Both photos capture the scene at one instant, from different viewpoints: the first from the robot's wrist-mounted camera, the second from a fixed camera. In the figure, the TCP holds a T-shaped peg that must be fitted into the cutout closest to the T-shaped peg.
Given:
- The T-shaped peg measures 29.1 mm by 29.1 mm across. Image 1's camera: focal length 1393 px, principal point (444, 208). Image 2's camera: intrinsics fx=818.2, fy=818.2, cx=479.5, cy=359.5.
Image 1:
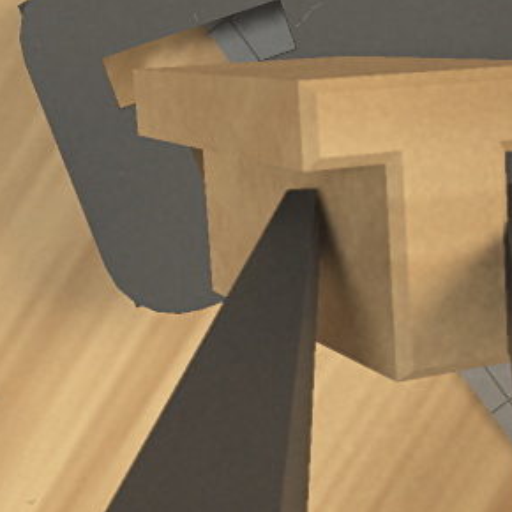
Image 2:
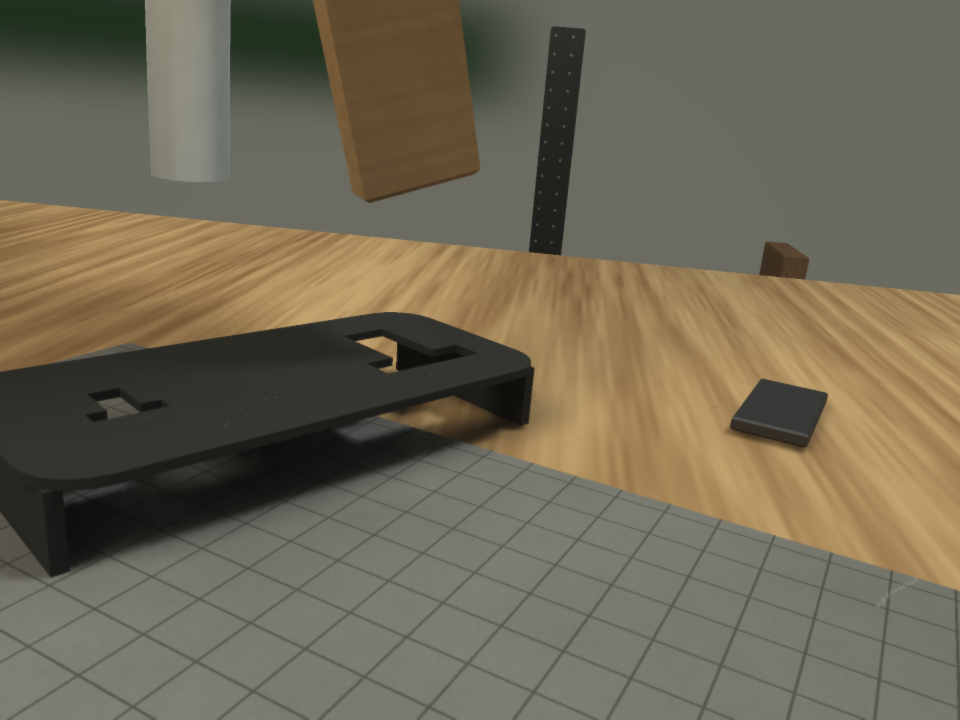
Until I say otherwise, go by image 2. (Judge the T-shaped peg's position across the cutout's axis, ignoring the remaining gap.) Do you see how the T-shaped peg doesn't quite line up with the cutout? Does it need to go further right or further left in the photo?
It needs to go further right.

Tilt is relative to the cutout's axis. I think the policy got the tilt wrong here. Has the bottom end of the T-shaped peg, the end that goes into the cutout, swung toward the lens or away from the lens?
away

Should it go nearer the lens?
Yes

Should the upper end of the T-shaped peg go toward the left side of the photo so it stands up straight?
No
